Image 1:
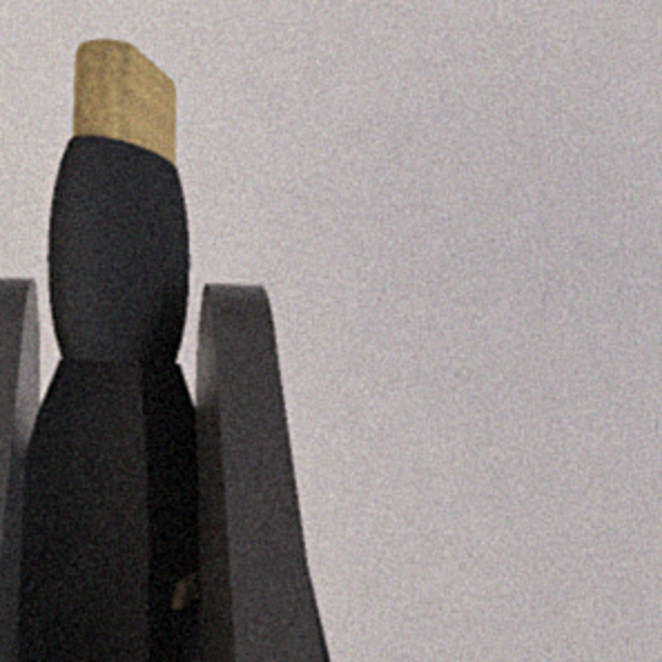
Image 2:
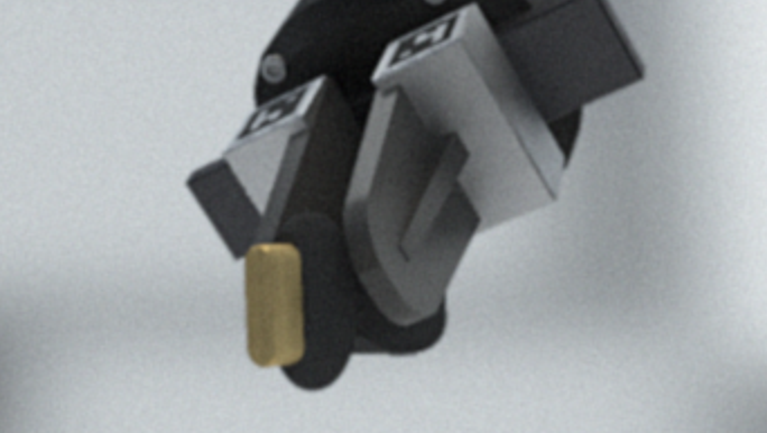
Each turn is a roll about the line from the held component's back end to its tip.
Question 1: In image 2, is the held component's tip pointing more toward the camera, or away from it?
Toward

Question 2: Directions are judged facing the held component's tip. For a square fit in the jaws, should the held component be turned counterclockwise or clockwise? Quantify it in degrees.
19° counterclockwise

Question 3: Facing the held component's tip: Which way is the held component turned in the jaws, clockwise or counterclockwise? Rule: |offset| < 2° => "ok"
Clockwise

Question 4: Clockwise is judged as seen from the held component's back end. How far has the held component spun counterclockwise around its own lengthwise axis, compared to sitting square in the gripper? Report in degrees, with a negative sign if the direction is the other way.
19
